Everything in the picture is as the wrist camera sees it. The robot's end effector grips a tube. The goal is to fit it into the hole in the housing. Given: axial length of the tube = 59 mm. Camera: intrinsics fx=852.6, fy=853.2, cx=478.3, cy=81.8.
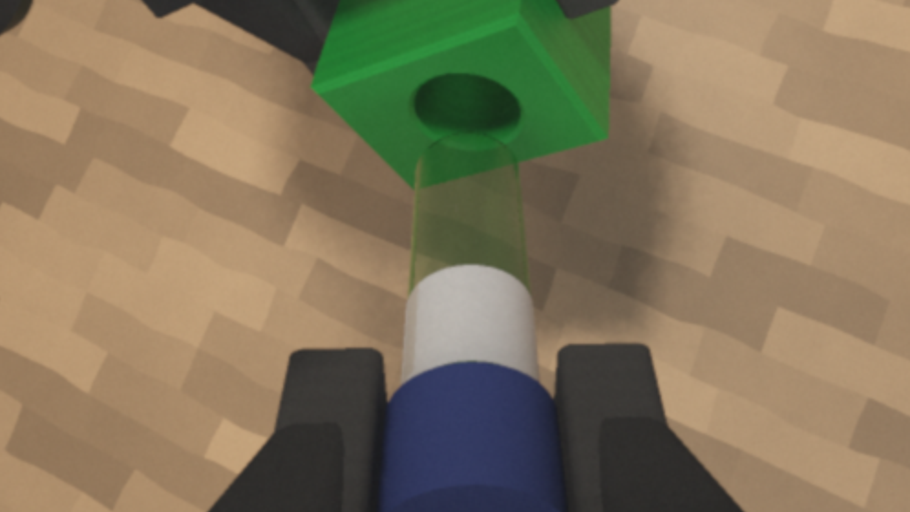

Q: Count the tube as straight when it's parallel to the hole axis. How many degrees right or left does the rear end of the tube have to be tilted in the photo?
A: 6° left.

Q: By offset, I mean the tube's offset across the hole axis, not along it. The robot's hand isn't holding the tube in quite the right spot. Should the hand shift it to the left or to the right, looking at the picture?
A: It should shift it to the left.

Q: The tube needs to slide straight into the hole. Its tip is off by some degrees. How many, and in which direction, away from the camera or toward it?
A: 16 degrees, away from the camera.

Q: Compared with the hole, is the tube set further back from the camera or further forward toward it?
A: Further forward

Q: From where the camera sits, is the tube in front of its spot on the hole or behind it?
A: in front

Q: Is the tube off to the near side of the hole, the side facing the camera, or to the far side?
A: near
